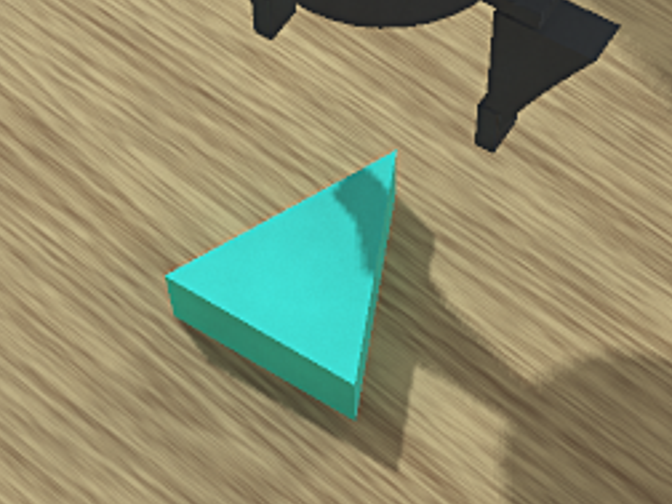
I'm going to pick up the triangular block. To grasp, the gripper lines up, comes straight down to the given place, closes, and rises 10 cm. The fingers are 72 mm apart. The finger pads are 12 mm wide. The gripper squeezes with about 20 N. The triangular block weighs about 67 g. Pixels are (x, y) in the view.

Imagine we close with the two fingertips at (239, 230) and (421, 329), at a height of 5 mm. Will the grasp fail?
No
